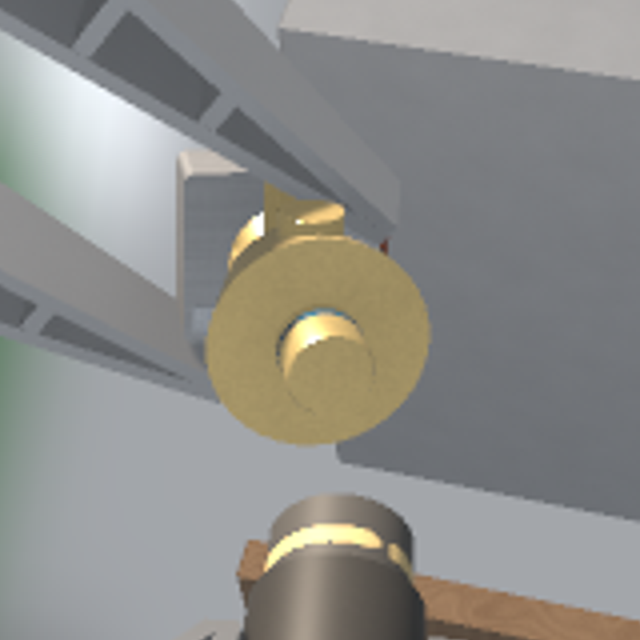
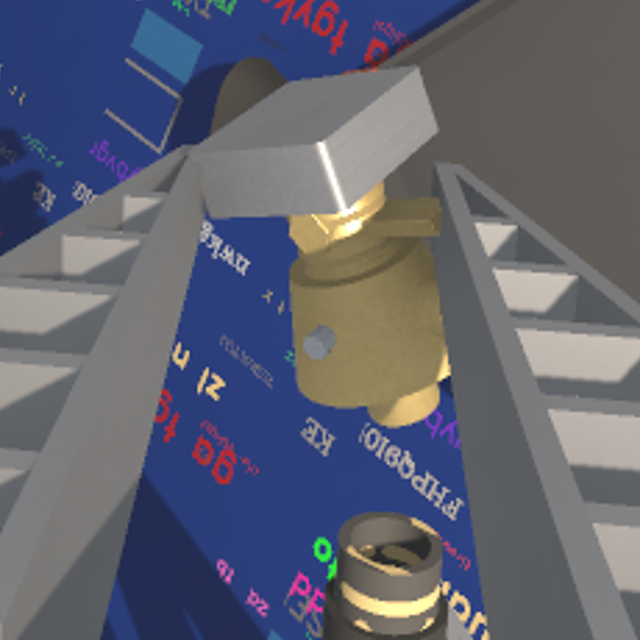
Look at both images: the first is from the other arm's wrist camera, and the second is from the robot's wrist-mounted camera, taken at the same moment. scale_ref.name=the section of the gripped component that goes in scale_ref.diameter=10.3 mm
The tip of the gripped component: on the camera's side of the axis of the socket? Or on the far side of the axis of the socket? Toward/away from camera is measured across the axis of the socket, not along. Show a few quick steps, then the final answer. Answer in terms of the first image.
The first image: tip at (331, 375), socket at (341, 543)
The second image: tip at (405, 406), socket at (390, 541)
Let g be the gap along the axis, d the offset away from the first image's camera, and s the offset to the right in the first image
s ≈ -2.6 mm
In the first image it looks 18.6 mm out along the axis: 0.74 g - 0.67 d - 0.01 s = 18.6
In the second image it looks 17.5 mm out along the axis: 0.84 g + 0.26 d + 0.48 s = 17.5
Solving: g = 23.0 mm, d = -2.3 mm
Answer: camera's side
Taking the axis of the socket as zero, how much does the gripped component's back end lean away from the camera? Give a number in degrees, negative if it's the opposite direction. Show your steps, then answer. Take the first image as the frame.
Tip at (331, 375)
30 mm back along its center line: (289, 274)
If it were straight, that would be at (346, 212)
The difference has a component of 55.8 px away from the camera
At about 6.27 px/mm, that's 55.8 / 6.27 = 8.9 mm
Its back end leans asin(8.9 / 30) = 17° that way, so its tip points towards the camera
Answer: +17
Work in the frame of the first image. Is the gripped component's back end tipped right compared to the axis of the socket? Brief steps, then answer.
Tip at (331, 375)
30 mm back along its center line: (289, 274)
If it were straight, that would be at (346, 212)
The difference has a component of 52.6 px left
At about 7.99 px/mm, that's 52.6 / 7.99 = 6.6 mm
Its back end leans asin(6.6 / 30) = 13° that way, so its tip points right
Answer: no
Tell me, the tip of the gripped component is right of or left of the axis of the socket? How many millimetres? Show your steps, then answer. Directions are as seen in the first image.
Tip at (331, 375), socket at (341, 543)
Gap along the axis ≈ 23.1 mm
Pushed straight in, it lands at (317, 526)
Its miss has a component of 25.6 px left
Scale that way ≈ 9.68 px/mm
Offset = 25.6 / 9.68 = 2.6 mm
Answer: 2.6 mm left
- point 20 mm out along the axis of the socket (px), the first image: (352, 411)
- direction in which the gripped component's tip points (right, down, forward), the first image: [0.15, 0.44, -0.88]
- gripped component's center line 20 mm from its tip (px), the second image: (361, 277)
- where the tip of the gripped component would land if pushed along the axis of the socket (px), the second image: (394, 556)
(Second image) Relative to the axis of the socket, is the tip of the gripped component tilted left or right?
right
